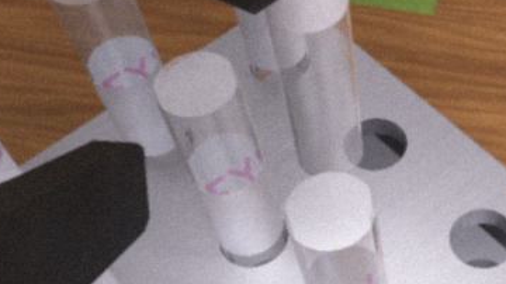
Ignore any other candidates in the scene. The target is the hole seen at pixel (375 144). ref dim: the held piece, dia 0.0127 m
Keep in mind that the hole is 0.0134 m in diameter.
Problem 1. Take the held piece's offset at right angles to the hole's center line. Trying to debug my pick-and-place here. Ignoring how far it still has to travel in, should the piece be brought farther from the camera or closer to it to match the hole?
Farther

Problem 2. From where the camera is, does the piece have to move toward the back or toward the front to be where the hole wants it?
back

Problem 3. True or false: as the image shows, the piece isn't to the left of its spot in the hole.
False

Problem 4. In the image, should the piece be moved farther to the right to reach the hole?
Yes

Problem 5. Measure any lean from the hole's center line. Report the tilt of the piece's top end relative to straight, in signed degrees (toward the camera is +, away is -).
+2°

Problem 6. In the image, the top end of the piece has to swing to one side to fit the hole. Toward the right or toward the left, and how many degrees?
Toward the left, 2°
